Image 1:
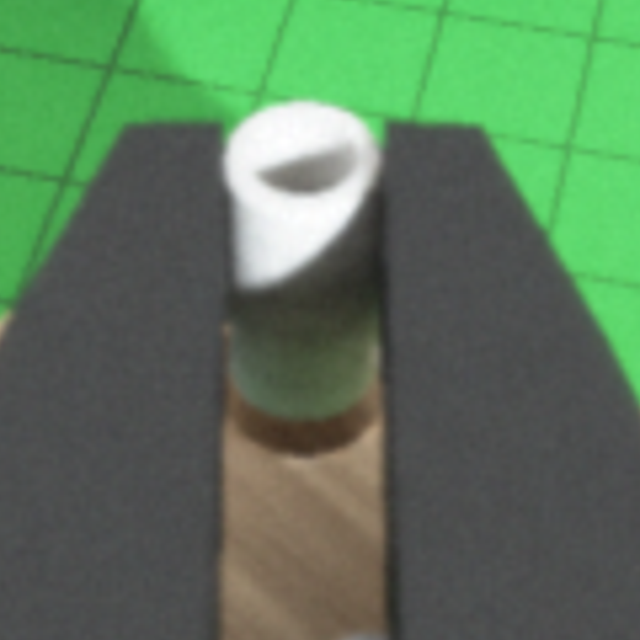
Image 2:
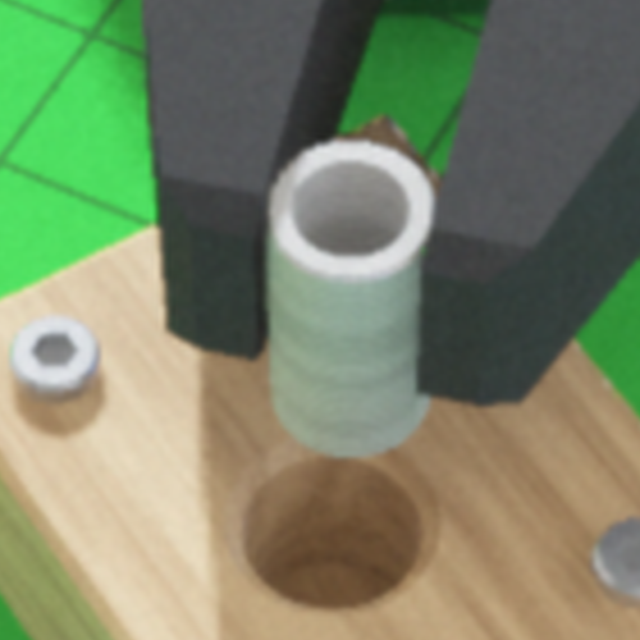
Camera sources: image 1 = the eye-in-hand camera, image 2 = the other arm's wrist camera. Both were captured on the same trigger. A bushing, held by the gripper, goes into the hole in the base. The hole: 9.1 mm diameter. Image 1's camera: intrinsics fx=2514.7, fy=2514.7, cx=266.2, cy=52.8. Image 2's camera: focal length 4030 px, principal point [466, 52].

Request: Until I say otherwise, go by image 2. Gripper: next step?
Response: Tilt the bushing's upper end 3° away from the viewer, pivoting on its bottom. Move the bushing 1 mm to the left and 3 mm toward the viewer. Then guide it straight in.
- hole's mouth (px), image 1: [303, 381]
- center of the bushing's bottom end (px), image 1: [302, 361]
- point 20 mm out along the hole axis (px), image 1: [303, 141]
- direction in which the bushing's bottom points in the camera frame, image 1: [0.01, 0.73, 0.68]
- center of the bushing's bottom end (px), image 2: [351, 389]
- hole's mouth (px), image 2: [332, 522]
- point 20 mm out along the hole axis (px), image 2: [336, 280]
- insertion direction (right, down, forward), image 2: [-0.03, 0.64, 0.76]
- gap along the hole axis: 7 mm
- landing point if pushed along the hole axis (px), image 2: [349, 464]
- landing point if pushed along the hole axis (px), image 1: [302, 434]
